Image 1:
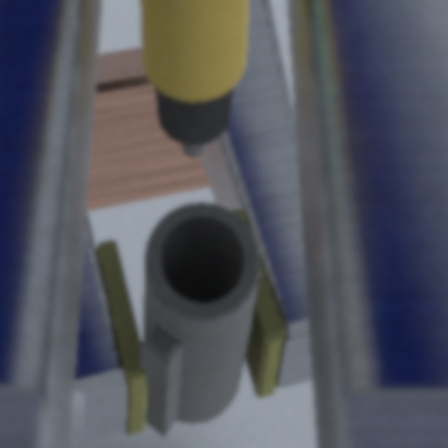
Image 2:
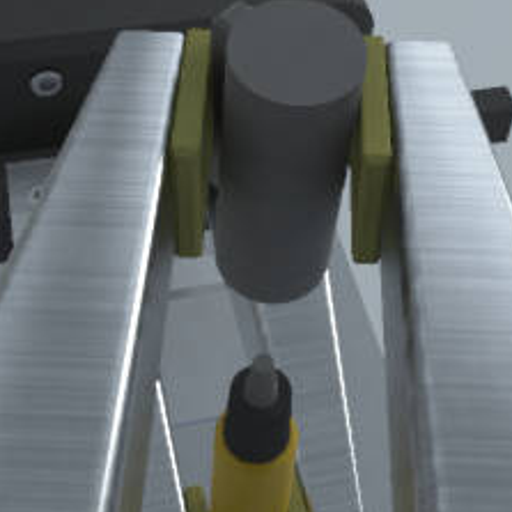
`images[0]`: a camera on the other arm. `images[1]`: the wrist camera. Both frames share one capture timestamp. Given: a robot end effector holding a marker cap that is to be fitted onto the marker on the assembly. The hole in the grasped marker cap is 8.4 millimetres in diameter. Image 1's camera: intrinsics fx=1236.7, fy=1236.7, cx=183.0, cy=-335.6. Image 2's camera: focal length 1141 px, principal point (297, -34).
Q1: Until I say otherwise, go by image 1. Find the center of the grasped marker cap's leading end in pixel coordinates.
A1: (202, 258)

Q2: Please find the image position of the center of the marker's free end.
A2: (193, 147)

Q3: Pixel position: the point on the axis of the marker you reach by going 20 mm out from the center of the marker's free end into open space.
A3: (192, 260)

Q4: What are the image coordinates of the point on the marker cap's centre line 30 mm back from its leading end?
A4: (192, 365)

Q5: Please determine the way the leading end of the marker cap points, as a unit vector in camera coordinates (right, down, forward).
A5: [0.03, -0.73, -0.68]

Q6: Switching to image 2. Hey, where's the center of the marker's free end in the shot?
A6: (263, 363)

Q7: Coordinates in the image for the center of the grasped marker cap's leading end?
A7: (271, 252)

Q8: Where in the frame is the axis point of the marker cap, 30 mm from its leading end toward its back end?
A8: (296, 56)

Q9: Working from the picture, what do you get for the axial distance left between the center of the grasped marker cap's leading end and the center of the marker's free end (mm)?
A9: 12.9 mm

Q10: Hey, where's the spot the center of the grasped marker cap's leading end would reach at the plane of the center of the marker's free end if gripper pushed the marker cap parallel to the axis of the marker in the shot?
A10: (264, 331)

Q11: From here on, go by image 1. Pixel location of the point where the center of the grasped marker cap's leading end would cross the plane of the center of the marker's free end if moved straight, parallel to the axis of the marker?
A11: (203, 183)

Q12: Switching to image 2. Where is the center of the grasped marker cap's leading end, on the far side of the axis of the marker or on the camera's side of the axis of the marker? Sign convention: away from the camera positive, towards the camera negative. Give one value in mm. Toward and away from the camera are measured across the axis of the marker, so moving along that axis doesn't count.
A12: 3.8

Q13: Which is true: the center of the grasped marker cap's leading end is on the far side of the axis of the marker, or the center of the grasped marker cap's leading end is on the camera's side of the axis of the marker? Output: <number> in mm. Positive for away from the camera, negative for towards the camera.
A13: 3.8

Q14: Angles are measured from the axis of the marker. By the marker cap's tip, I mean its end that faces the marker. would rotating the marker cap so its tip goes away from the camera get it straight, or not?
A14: no

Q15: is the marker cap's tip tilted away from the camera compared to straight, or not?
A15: yes

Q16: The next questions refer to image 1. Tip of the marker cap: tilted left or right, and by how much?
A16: Right by 2°

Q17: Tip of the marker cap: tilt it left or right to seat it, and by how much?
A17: Left by 2°
